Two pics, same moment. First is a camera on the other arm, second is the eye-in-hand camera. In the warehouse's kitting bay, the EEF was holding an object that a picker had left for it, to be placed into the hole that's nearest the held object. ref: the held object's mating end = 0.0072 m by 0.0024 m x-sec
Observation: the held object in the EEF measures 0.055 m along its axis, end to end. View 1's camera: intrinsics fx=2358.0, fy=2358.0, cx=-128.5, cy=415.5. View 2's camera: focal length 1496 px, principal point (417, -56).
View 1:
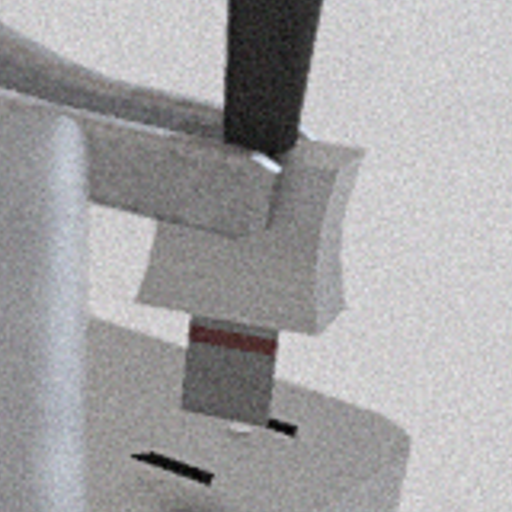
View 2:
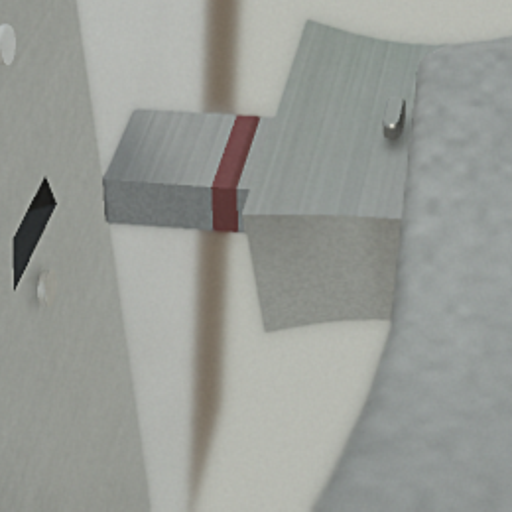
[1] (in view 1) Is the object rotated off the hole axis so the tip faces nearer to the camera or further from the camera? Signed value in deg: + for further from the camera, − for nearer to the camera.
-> -2

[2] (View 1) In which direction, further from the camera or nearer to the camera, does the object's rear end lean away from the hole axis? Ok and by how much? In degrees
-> 2 degrees further

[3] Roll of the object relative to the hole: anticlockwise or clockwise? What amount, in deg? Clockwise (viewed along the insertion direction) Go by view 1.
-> 10 degrees anticlockwise

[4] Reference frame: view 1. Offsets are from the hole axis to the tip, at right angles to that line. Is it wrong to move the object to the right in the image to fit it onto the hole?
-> Yes

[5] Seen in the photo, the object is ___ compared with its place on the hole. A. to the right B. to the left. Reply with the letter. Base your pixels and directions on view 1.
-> A

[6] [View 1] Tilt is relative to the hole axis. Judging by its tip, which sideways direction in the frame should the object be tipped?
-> Left

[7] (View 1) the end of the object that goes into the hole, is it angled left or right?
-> right

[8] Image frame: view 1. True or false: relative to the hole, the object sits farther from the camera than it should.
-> True

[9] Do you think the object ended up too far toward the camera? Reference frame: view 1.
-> No
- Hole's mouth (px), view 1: (175, 466)
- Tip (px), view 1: (228, 415)
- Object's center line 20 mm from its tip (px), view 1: (256, 169)
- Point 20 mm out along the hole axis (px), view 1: (219, 228)
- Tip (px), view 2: (121, 158)
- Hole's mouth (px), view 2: (32, 226)
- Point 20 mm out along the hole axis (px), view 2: (406, 235)
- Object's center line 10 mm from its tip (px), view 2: (303, 170)
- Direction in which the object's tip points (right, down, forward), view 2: [-0.99, -0.04, 0.15]
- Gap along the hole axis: 4.5 mm
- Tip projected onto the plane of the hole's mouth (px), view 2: (38, 156)
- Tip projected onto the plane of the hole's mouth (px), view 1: (218, 467)
